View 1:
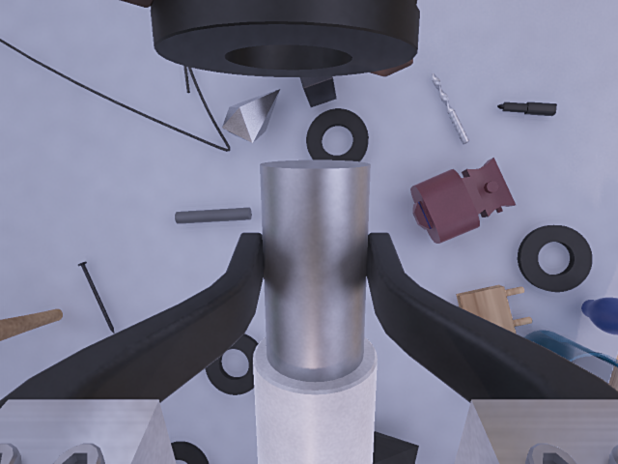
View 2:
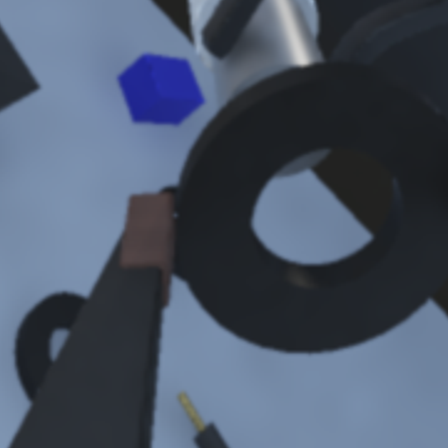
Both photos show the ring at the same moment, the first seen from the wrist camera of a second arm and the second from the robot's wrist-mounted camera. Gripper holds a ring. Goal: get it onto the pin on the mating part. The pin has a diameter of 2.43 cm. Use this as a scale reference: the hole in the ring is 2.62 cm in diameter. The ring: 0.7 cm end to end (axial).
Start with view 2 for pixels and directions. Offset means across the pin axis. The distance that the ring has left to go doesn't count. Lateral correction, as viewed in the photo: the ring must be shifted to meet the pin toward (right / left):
Left
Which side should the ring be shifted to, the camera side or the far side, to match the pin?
The camera side, 4.5 mm.
